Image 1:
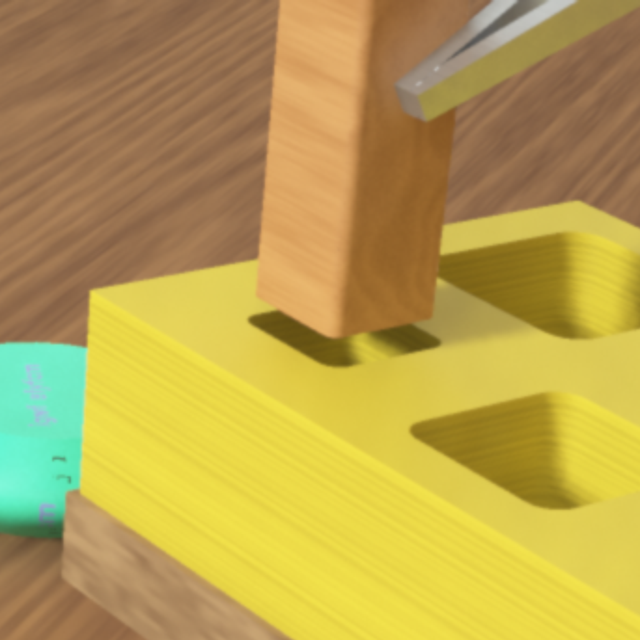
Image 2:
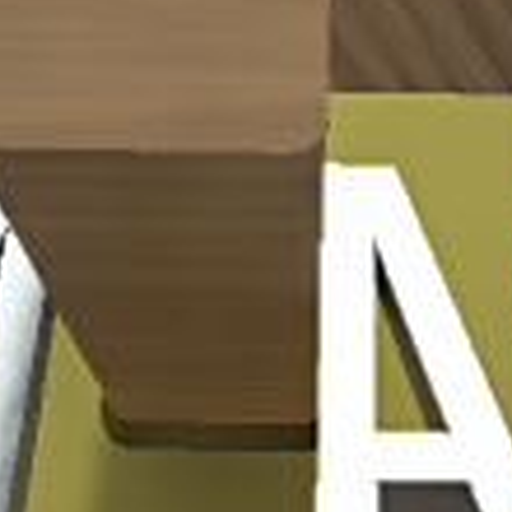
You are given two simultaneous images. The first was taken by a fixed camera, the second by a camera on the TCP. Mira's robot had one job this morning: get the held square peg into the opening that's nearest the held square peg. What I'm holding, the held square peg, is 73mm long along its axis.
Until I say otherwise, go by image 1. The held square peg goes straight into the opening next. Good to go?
Yes. It's lined up and straight, so guide it straight in.
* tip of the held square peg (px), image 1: [343, 305]
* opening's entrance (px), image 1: [344, 331]
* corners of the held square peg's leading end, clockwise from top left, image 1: [250, 293], [354, 273], [437, 317], [332, 339]
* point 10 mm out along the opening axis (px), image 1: [351, 261]
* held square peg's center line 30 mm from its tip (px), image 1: [365, 89]
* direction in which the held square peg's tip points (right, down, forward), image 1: [-0.08, 0.87, 0.48]
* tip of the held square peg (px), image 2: [218, 319]
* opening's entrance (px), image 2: [220, 335]
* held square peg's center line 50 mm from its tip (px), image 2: [178, 130]
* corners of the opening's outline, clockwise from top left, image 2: [110, 221], [339, 225], [335, 453], [98, 448]
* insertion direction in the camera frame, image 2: [0.02, 0.28, 0.96]
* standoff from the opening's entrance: 4 mm
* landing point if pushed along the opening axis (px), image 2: [220, 329]
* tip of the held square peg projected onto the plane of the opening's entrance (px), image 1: [341, 331]
